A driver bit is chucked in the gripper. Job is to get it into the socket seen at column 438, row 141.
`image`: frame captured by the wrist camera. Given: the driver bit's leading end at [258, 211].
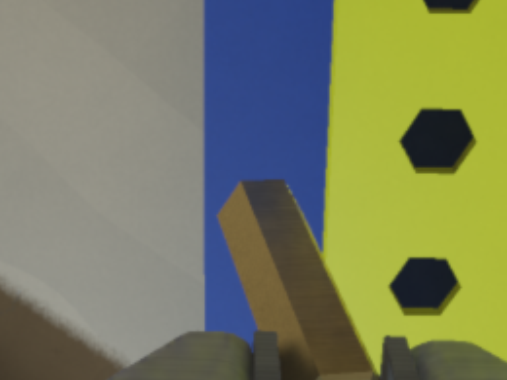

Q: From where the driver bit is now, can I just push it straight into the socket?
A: Not yet. Swing the driver bit's tail end 9° left and 9° closer to the camera, pivoting on its tip. Shift the driver bit 22.6 mm right and 7.4 mm farther from the camera. Then push it straight in.
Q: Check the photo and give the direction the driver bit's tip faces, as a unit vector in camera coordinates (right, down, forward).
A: [-0.20, -0.59, 0.78]
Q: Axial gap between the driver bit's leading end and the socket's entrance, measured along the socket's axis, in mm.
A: 27.3 mm
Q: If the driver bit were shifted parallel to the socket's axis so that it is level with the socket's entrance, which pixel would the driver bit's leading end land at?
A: [255, 128]
